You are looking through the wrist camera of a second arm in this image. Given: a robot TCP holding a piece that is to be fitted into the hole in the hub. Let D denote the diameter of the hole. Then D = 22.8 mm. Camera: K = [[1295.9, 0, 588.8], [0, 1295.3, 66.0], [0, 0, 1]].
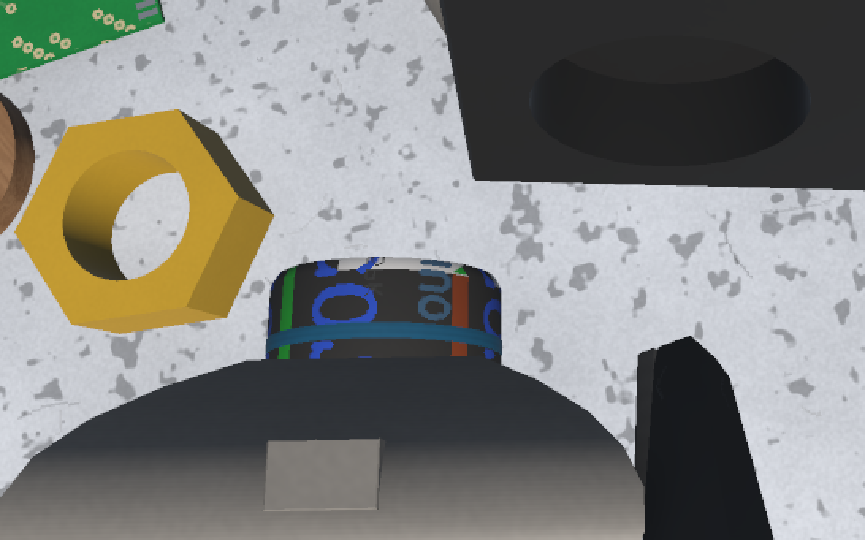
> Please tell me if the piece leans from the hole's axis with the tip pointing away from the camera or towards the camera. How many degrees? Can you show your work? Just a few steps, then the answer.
If it were straight, the piece would be seen about 71° from end-on
It's seen about 78° from end-on
Its rear end leans 78 - 71 = 7° away from the camera, so its tip points towards the camera
Answer: 7° towards

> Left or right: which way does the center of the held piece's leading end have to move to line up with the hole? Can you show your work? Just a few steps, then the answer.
Tip at [387, 281], hole at [669, 107]
Gap along the axis ≈ 9.5 mm
Pushed straight in, it lands at [398, 183]
Its miss has a component of 264.8 px left
Scale that way ≈ 11.52 px/mm
Offset = 264.8 / 11.52 = 23.0 mm
Answer: Right

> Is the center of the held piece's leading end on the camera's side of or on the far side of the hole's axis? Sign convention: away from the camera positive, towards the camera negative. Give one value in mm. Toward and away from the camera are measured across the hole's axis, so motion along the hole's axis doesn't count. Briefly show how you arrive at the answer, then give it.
Tip at [387, 281], hole at [669, 107]
Gap along the axis ≈ 9.5 mm
Pushed straight in, it lands at [398, 183]
Its miss has a component of 90.8 px away from the camera
Scale that way ≈ 4.98 px/mm
Offset = 90.8 / 4.98 = 18.2 mm
Answer: 18.2
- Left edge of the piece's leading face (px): [278, 281]
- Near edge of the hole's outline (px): [688, 36]
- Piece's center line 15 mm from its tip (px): [381, 456]
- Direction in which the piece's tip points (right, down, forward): [-0.02, -0.93, 0.36]
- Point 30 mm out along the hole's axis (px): [670, 488]
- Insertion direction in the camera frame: [0.03, -0.87, 0.49]
